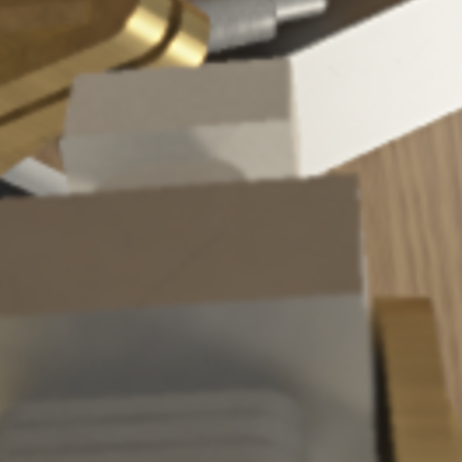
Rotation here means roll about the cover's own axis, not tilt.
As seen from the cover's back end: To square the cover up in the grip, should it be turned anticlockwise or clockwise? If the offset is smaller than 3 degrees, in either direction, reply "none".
Clockwise

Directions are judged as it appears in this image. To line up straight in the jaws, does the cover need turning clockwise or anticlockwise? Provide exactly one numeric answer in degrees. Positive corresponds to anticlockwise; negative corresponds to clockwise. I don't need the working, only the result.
-7.9
